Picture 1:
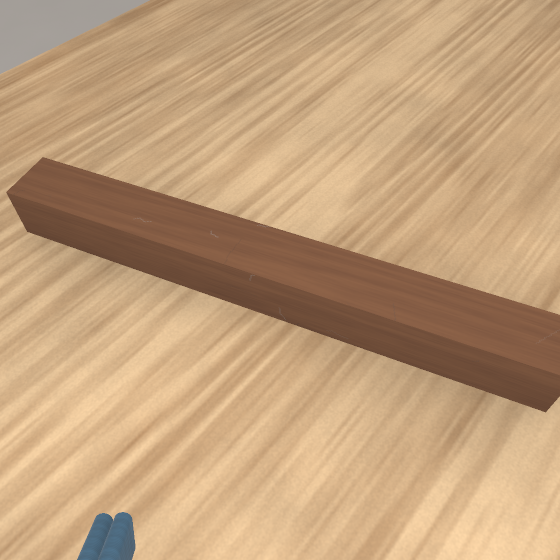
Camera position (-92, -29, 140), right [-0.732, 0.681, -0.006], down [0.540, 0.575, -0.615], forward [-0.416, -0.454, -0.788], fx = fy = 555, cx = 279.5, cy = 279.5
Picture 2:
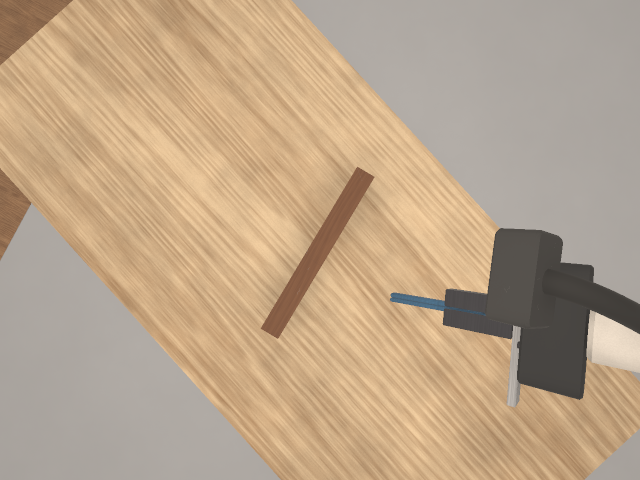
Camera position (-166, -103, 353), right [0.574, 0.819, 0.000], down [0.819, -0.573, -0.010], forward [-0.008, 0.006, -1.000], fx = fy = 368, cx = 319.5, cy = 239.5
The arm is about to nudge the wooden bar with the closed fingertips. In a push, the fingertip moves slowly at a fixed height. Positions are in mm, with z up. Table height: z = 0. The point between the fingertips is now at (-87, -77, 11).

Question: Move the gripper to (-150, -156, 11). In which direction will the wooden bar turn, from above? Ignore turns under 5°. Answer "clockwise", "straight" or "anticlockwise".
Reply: clockwise

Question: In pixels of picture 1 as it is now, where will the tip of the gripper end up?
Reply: (146, 203)

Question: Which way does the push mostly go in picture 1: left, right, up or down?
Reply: up

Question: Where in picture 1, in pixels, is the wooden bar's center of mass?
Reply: (265, 270)

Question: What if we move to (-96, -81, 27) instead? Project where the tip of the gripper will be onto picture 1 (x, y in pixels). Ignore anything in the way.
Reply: (125, 462)

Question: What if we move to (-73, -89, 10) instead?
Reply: (33, 533)

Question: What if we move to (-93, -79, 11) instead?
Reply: (133, 504)

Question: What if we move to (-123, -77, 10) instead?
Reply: (242, 425)
